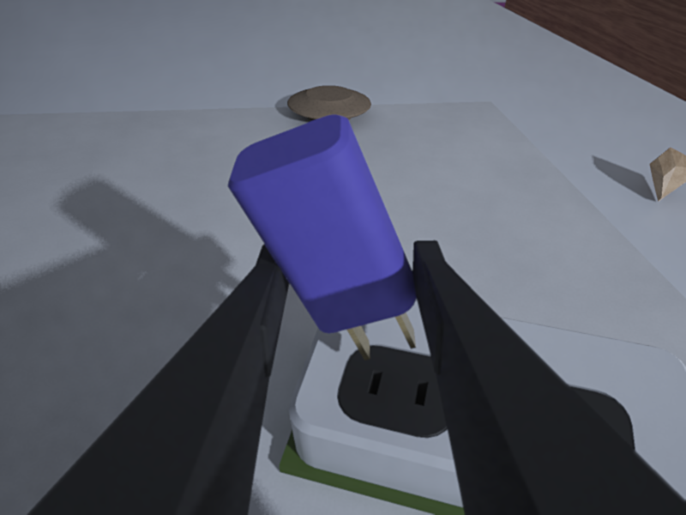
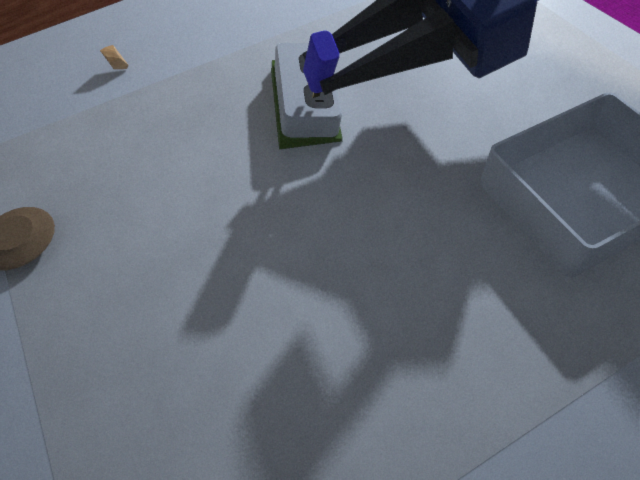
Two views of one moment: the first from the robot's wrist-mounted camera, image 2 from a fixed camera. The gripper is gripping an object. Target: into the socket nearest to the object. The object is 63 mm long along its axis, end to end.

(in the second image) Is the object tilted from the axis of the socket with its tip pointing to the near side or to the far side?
far side

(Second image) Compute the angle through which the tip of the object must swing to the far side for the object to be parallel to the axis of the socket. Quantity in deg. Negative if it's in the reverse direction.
-21

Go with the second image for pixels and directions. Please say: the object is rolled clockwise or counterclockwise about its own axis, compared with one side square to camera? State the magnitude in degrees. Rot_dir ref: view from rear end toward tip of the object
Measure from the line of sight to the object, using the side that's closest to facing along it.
33° counterclockwise

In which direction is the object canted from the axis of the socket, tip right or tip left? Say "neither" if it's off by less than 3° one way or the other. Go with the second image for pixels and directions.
left

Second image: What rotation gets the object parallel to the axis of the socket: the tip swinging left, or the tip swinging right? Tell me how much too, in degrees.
4° right

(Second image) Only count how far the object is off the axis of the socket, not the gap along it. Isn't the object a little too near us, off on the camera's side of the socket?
Yes

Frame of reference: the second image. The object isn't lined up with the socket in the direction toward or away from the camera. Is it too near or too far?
Too near

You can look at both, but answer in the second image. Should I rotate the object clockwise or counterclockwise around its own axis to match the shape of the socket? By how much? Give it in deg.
16° clockwise

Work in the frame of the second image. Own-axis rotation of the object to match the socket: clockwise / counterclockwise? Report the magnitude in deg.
16° clockwise

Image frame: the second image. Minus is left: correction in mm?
5.1 mm

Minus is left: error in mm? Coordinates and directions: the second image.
-5.1 mm
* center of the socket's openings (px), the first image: (398, 387)
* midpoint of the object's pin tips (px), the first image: (389, 345)
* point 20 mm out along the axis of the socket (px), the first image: (402, 344)
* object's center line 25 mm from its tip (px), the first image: (356, 281)
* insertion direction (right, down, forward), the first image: [0.02, 0.70, 0.71]
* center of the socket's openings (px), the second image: (318, 96)
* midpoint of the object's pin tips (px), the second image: (313, 89)
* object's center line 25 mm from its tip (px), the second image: (317, 74)
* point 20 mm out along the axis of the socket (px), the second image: (321, 77)
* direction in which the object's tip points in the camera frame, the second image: [-0.15, 0.22, 0.96]
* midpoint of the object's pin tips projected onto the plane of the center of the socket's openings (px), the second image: (312, 99)
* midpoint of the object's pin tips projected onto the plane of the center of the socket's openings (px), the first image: (388, 365)

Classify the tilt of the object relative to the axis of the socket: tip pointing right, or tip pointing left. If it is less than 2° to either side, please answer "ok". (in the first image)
right

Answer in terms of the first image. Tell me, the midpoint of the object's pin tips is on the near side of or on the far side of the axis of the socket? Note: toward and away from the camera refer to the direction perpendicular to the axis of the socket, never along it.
far side

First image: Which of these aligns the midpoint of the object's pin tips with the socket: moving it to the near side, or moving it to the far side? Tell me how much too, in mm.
6.4 mm to the near side
